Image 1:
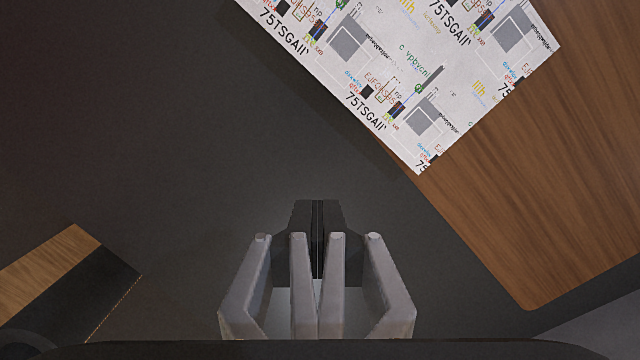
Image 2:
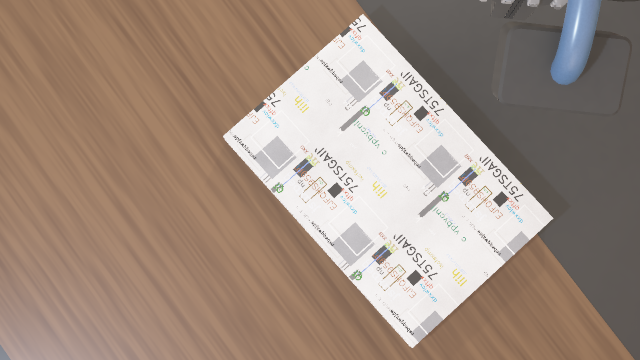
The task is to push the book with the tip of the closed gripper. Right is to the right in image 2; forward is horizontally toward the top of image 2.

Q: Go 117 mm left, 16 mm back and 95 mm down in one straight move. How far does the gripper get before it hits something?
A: All the way
